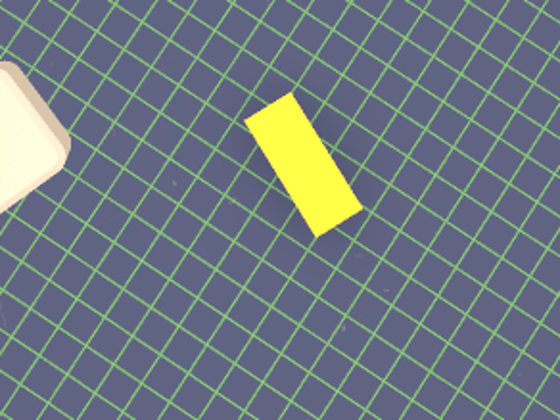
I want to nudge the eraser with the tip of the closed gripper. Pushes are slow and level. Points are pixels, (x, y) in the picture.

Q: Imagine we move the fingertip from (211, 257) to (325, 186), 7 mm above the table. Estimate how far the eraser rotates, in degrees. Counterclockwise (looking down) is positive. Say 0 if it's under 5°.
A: 36
